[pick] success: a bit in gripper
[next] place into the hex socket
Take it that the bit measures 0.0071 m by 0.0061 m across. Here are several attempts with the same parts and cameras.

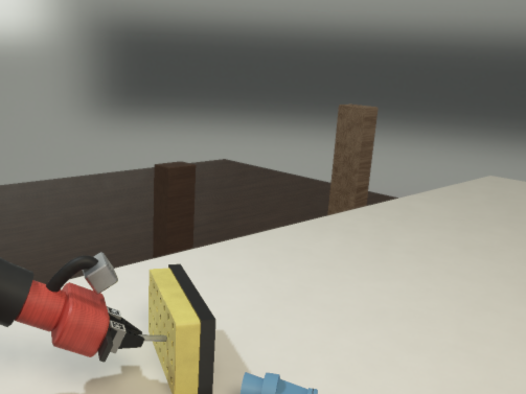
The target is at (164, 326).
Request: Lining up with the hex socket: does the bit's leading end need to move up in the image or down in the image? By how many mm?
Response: up, 13.8 mm

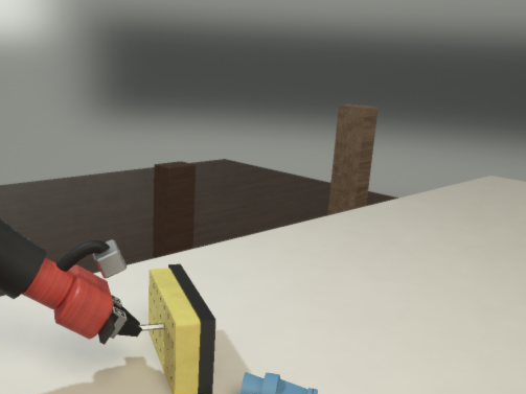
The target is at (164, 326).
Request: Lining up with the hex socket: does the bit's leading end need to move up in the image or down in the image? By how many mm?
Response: 0.0 mm

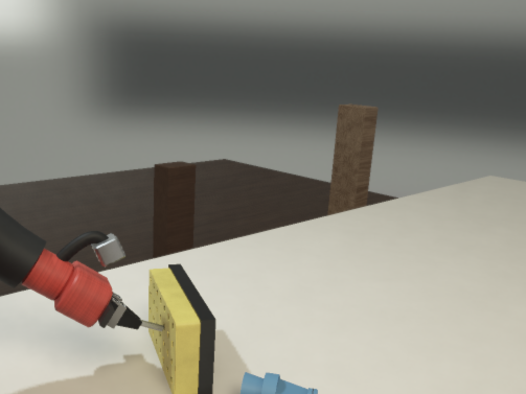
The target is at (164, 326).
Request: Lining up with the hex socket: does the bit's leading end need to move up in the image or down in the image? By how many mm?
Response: up, 2.8 mm
